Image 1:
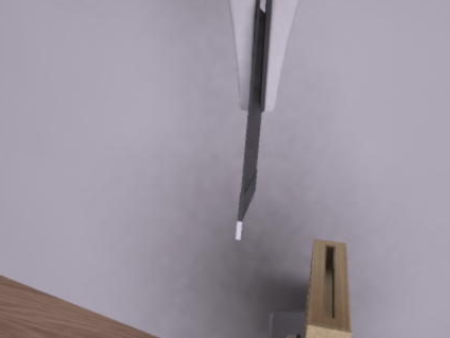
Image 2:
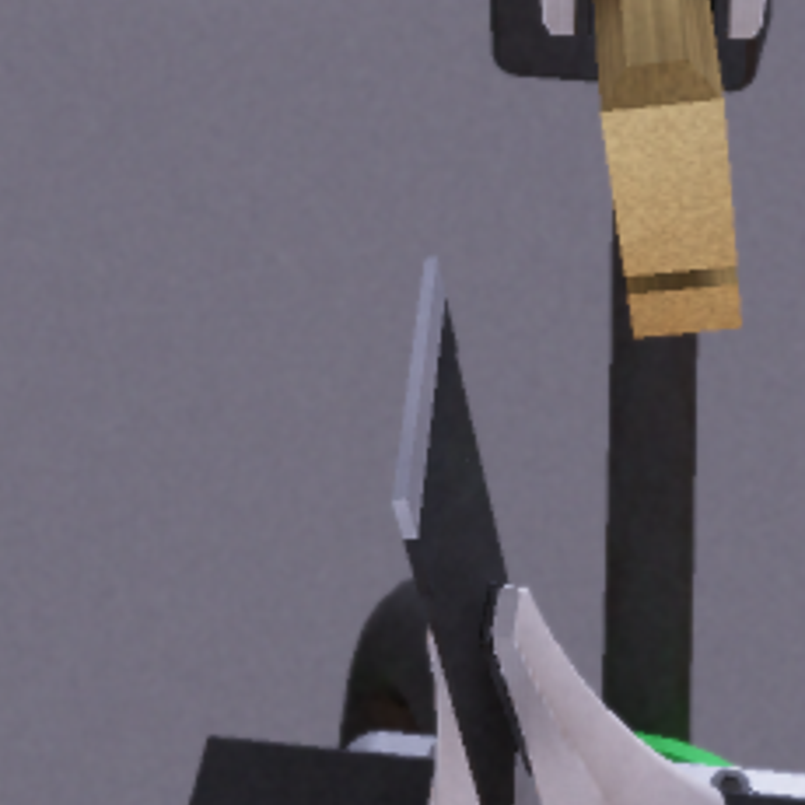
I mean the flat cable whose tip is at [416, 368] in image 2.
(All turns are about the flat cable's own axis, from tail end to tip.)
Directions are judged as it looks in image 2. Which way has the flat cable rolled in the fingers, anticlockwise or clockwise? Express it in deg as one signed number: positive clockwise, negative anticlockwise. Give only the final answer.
-8
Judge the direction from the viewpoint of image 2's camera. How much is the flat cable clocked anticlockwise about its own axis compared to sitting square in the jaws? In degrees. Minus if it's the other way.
8
